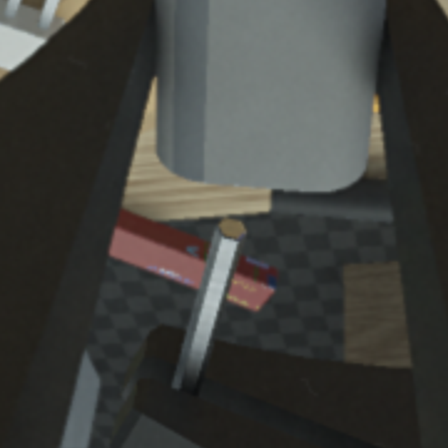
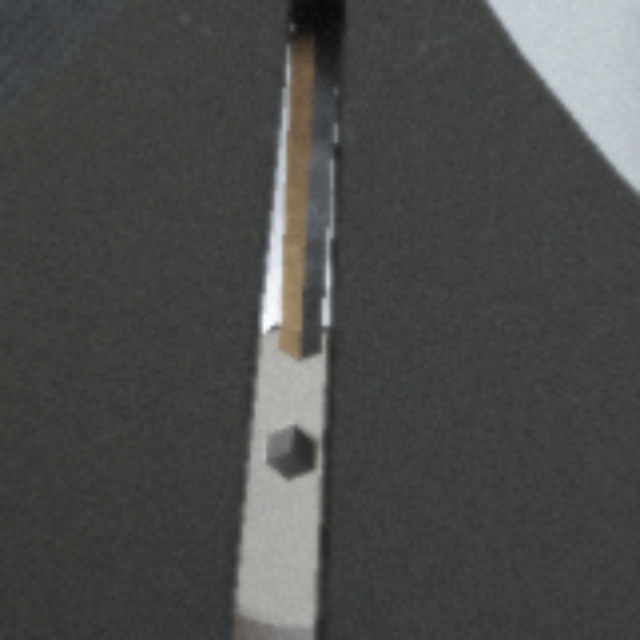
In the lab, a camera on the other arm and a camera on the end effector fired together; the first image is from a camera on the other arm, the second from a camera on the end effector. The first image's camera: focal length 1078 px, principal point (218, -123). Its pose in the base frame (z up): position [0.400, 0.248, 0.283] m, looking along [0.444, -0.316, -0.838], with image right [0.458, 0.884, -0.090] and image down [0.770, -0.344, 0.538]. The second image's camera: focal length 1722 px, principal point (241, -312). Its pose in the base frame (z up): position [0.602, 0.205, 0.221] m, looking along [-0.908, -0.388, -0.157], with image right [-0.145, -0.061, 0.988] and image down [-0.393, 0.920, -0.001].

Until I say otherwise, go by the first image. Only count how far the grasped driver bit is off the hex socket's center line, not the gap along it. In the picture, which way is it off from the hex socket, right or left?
left
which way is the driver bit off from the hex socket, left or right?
left
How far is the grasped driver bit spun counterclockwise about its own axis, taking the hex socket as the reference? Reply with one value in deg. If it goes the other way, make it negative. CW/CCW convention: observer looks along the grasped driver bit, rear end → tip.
3
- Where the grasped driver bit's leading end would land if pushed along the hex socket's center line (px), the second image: (294, 428)
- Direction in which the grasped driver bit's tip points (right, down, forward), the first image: [0.20, -0.86, -0.46]
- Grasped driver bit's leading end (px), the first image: (231, 228)
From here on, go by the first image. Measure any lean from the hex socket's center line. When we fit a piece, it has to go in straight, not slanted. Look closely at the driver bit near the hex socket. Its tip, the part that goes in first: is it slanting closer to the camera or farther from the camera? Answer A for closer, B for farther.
A
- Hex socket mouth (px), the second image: (290, 450)
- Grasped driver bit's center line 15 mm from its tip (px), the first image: (204, 323)
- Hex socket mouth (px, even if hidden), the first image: (251, 145)
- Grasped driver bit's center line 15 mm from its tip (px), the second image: (308, 177)
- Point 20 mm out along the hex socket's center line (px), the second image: (302, 290)
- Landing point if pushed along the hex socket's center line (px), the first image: (235, 144)
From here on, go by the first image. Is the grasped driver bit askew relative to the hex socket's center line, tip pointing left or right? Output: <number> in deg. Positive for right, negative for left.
10
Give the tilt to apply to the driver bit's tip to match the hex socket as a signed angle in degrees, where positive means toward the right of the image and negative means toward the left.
-10°
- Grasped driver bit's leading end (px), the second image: (300, 343)
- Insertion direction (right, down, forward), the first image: [0.03, -0.90, -0.44]
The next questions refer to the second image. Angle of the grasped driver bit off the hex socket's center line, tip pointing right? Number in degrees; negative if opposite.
1
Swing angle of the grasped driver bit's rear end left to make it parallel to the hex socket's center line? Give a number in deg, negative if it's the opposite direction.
-1
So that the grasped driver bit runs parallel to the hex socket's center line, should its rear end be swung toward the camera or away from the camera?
Toward
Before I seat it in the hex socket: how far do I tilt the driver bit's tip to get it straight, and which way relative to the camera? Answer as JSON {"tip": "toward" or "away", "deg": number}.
{"tip": "away", "deg": 10}
